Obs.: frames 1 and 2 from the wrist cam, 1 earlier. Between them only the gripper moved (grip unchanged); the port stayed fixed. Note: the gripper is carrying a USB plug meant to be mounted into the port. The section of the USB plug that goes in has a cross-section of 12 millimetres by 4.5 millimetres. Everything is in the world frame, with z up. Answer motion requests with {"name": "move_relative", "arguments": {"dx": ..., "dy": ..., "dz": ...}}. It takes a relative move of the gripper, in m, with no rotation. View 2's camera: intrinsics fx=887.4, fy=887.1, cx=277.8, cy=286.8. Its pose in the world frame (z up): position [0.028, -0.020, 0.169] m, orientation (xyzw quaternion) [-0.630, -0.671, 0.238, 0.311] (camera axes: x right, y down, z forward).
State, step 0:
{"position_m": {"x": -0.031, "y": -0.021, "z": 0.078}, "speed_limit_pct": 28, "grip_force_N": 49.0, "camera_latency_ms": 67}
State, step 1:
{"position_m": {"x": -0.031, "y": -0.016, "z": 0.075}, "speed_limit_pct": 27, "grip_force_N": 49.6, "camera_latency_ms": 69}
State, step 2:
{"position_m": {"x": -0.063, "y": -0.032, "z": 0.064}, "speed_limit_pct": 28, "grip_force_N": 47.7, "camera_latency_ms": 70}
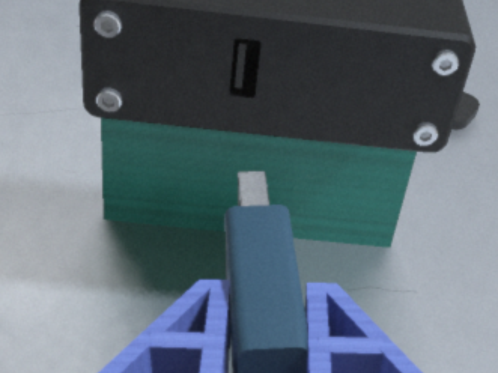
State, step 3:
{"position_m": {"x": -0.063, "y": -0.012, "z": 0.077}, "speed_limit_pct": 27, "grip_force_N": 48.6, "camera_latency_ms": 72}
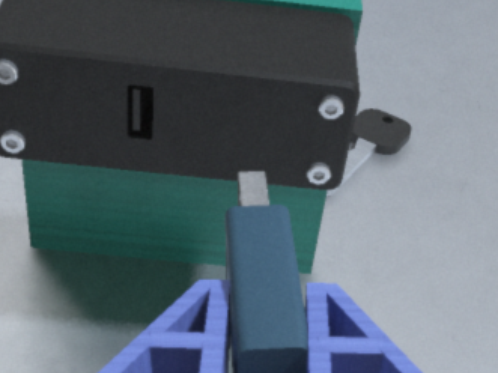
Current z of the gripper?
0.077
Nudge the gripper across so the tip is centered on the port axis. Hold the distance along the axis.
{"name": "move_relative", "arguments": {"dx": 0.000, "dy": -0.023, "dz": -0.009}}
